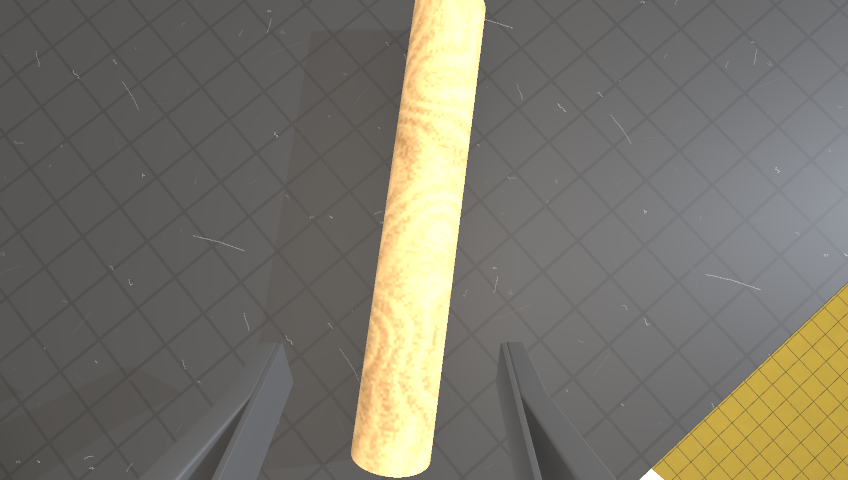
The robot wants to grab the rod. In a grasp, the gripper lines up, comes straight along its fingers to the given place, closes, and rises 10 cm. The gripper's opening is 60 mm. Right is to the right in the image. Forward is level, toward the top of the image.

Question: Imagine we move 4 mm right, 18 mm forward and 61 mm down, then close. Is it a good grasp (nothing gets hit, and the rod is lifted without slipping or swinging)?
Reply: Yes

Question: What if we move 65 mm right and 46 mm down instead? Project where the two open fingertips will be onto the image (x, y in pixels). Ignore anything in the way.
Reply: [487, 335] and [633, 335]

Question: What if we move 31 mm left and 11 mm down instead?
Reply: [203, 354] and [392, 354]

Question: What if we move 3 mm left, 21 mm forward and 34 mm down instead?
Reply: [315, 284] and [470, 284]

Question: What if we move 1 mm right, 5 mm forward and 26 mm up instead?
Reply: [247, 367] and [525, 366]

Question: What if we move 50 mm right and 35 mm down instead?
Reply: [452, 340] and [610, 340]

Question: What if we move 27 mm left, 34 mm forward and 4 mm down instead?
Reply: [210, 246] and [404, 245]

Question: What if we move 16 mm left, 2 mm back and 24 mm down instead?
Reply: [270, 350] and [439, 350]
